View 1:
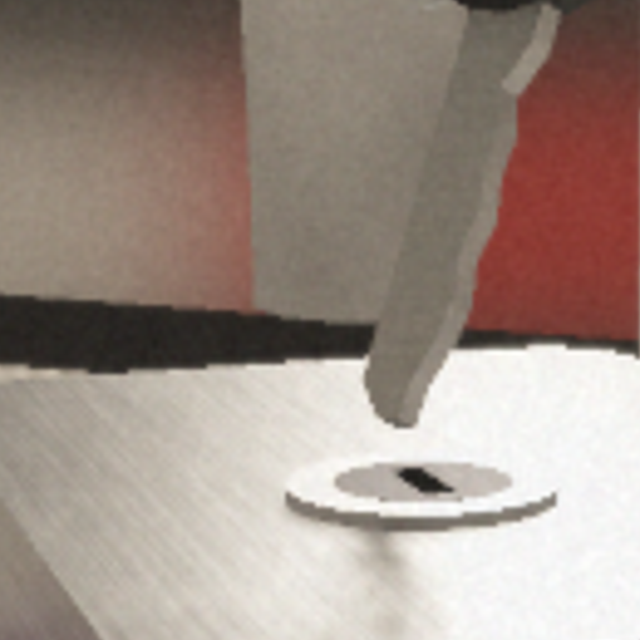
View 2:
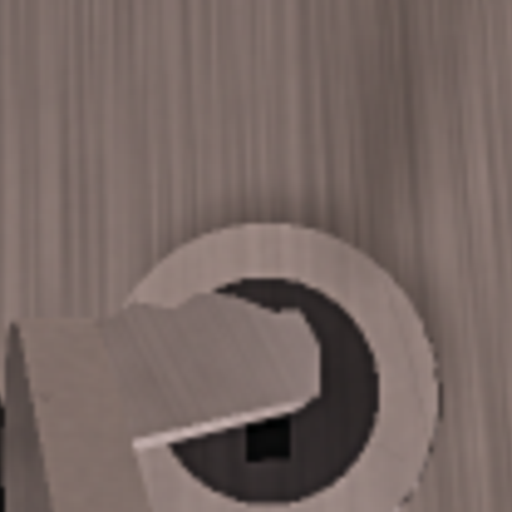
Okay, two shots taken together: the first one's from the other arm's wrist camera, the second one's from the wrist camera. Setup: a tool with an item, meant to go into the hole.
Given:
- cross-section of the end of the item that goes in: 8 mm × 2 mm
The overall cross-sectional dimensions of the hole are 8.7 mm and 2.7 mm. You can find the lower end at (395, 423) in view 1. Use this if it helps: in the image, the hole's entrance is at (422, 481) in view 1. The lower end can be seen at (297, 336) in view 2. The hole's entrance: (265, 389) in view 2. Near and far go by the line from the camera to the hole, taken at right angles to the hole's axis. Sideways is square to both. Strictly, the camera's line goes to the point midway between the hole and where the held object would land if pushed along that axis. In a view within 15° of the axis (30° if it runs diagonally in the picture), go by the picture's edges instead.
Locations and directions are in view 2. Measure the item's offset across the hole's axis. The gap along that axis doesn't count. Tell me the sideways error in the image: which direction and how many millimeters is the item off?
Right, 3 mm
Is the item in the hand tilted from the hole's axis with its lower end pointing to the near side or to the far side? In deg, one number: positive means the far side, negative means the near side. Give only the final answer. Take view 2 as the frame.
7
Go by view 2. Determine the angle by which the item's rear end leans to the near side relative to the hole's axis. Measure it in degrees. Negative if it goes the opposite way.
7
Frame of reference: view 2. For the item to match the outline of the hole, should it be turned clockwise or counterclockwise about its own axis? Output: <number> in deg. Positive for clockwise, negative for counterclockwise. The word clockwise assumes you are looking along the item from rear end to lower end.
24
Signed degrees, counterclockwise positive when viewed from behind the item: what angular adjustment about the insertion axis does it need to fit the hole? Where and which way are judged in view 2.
-24
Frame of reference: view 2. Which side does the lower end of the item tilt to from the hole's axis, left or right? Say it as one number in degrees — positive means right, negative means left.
29
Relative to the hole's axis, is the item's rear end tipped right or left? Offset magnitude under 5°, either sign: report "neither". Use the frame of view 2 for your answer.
Left
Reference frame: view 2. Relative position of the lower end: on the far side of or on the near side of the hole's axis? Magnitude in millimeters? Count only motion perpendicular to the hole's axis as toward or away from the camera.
0 mm
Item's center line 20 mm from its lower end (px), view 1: (466, 178)
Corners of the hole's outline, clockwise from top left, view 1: (388, 470), (421, 467), (458, 492), (423, 495)
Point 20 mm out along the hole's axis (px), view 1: (421, 221)
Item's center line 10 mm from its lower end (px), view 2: (213, 353)
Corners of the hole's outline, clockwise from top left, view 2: (241, 320), (284, 318), (291, 460), (246, 461)
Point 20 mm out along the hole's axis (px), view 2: (216, 304)
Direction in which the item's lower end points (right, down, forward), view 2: [0.62, 0.09, 0.78]
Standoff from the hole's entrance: 5 mm
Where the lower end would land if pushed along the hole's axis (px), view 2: (308, 357)
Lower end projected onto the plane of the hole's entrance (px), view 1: (396, 489)
